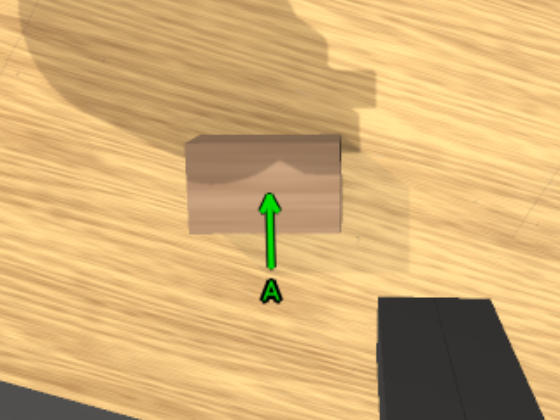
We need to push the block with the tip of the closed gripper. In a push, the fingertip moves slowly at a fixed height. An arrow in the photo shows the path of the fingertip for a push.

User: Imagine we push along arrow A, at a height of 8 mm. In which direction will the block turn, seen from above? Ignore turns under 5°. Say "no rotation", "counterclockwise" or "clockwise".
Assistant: no rotation
